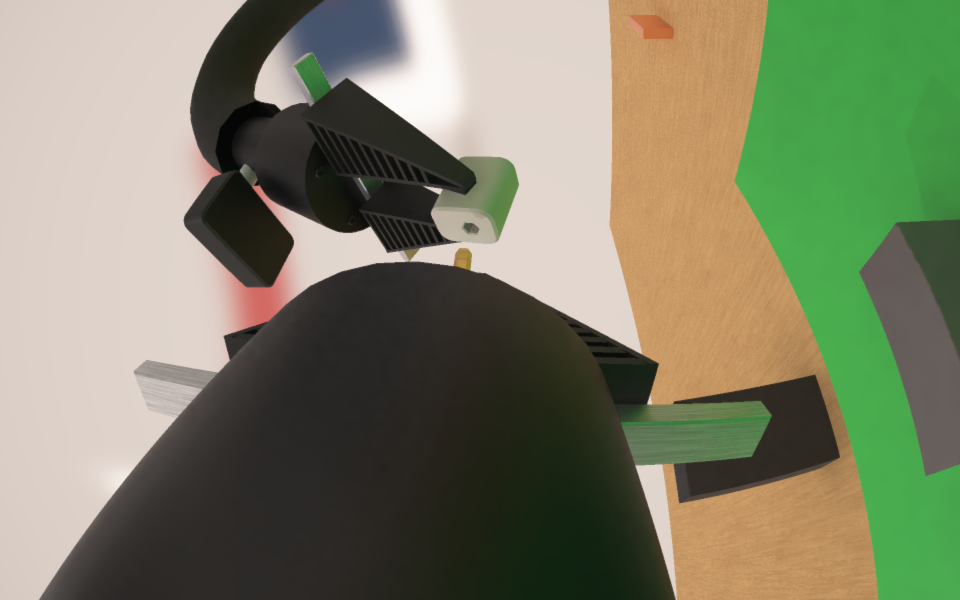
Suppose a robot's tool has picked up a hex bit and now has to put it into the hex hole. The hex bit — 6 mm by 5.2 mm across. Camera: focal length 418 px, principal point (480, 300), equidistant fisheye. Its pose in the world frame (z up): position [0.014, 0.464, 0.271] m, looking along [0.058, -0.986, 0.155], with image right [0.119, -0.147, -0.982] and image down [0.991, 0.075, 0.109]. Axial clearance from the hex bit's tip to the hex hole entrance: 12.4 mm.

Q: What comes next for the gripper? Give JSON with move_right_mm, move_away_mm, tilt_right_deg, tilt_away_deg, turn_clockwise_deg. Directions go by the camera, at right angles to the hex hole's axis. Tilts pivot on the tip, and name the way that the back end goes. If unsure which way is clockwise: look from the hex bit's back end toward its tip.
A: {"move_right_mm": -1.0, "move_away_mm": 2.1, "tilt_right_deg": -10, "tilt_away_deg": 19, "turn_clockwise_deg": -13}

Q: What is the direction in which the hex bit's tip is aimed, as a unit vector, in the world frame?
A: [-0.67, -0.75, -0.02]

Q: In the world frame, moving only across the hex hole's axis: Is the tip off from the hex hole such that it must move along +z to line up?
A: Yes

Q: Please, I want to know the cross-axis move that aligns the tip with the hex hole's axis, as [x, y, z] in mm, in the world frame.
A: [0.4, -1.5, 1.7]
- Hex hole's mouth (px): (471, 229)
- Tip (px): (463, 253)
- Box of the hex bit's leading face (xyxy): [455, 247, 471, 258]
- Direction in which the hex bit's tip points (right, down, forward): [0.05, -0.72, 0.69]
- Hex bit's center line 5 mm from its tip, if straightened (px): (459, 264)
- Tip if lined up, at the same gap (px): (460, 254)
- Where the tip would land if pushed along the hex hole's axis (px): (474, 227)
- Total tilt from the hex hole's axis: 21°
